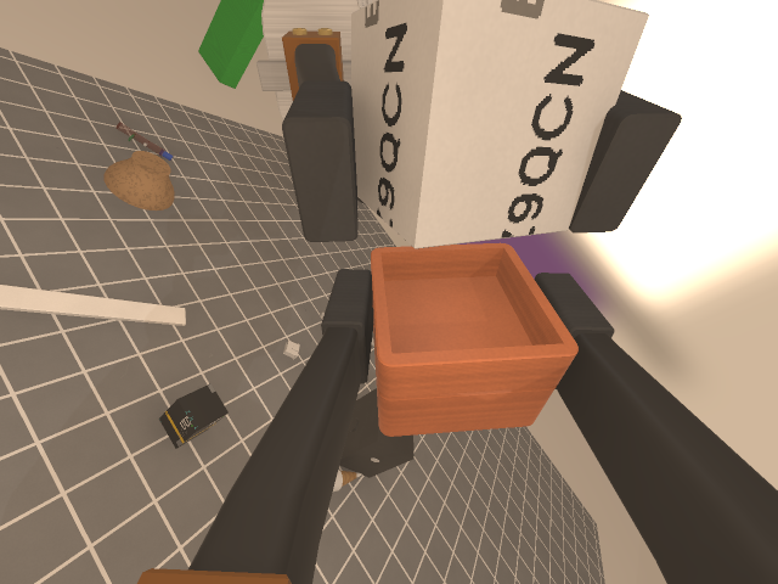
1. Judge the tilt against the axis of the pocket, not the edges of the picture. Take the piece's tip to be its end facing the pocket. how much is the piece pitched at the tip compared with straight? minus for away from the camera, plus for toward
+10°

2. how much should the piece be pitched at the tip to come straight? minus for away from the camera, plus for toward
-10°

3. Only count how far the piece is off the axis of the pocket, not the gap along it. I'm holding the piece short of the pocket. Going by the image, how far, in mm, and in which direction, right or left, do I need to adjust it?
5.7 mm, right

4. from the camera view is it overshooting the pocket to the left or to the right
to the left

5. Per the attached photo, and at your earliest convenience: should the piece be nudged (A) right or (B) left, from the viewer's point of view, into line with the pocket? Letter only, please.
A

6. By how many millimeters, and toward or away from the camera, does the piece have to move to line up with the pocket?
1.9 mm toward the camera.
